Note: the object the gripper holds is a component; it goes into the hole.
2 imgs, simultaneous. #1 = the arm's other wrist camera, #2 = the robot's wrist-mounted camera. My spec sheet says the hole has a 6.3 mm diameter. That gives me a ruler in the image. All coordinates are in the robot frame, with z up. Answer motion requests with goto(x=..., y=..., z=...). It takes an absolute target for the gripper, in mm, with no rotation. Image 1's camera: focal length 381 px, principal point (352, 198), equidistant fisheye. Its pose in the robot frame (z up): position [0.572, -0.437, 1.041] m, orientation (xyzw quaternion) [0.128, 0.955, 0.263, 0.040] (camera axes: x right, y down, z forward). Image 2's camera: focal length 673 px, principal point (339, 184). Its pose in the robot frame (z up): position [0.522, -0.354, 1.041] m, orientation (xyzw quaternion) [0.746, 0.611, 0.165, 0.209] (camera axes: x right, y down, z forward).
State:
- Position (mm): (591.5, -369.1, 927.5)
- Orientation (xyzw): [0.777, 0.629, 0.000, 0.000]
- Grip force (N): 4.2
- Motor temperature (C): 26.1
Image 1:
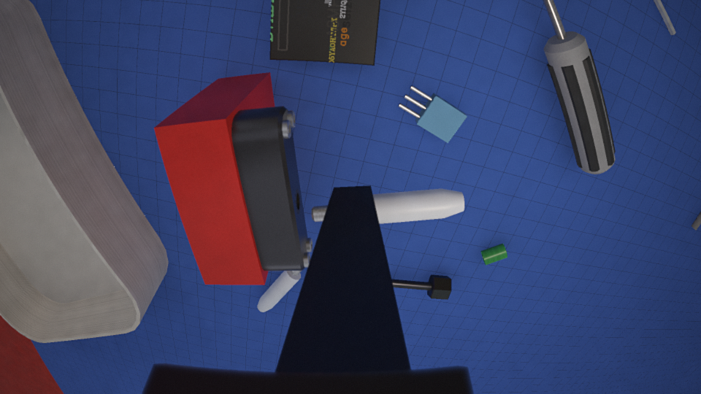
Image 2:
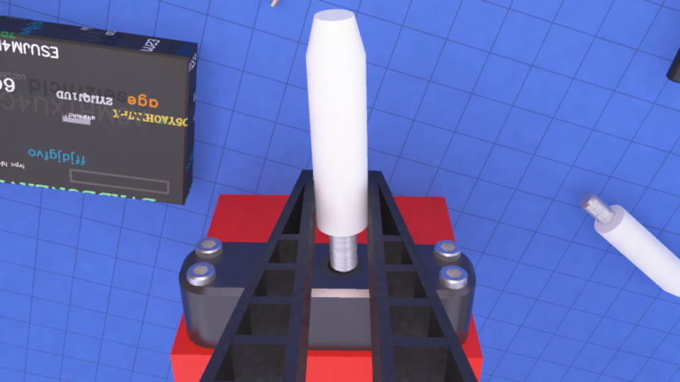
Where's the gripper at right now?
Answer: (591.5, -369.1, 927.5)

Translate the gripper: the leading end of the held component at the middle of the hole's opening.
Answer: goto(x=597.4, y=-370.8, z=919.2)
